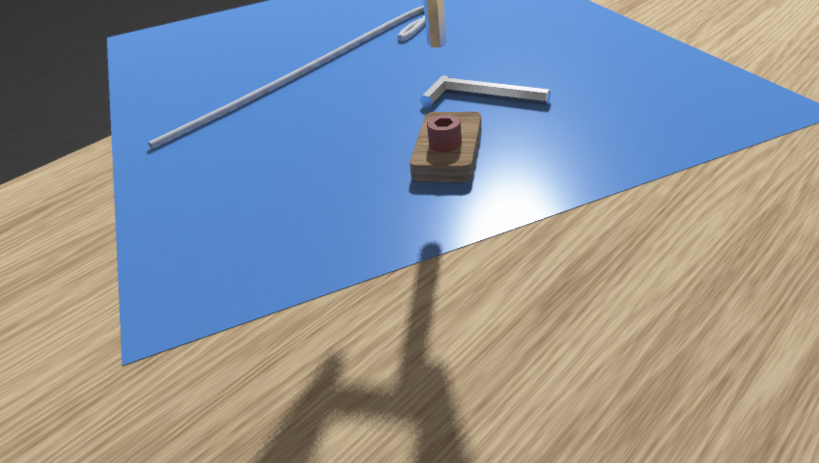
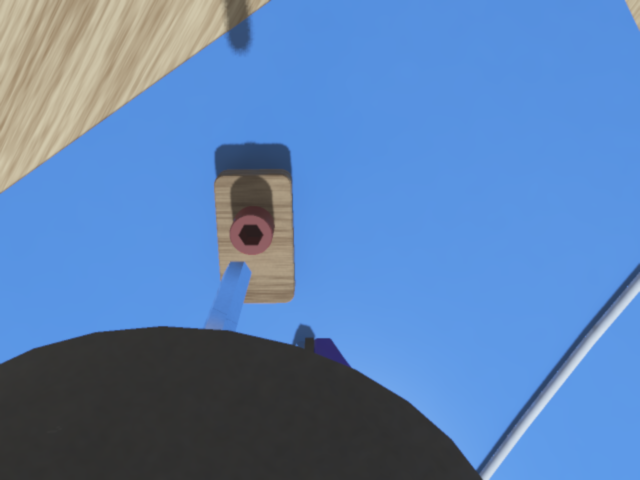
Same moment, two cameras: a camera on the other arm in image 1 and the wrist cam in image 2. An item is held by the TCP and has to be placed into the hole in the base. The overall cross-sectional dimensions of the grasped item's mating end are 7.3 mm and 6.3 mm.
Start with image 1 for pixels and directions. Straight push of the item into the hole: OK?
Yes. It's lined up and straight, so slide it straight in.
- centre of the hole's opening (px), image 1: (443, 122)
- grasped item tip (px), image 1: (437, 44)
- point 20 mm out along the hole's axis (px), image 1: (439, 76)
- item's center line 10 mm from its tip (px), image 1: (434, 18)
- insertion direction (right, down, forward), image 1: [0.11, 0.78, 0.61]
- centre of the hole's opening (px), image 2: (250, 235)
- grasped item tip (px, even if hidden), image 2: (238, 271)
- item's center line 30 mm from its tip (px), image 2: (221, 322)
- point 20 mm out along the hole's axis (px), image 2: (243, 256)
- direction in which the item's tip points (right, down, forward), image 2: [0.00, -0.32, 0.95]
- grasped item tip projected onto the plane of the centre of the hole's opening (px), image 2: (250, 234)
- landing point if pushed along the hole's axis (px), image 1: (443, 122)
